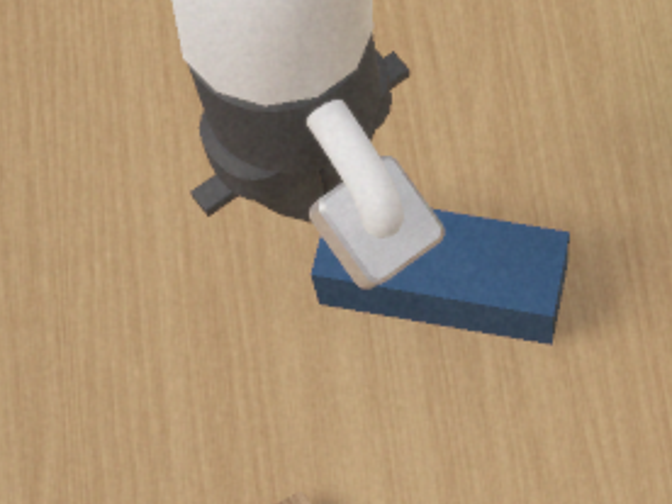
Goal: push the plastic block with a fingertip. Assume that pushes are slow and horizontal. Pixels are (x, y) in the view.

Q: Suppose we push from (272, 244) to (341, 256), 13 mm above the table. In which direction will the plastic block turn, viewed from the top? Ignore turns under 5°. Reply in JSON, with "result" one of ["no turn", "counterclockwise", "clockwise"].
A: {"result": "no turn"}
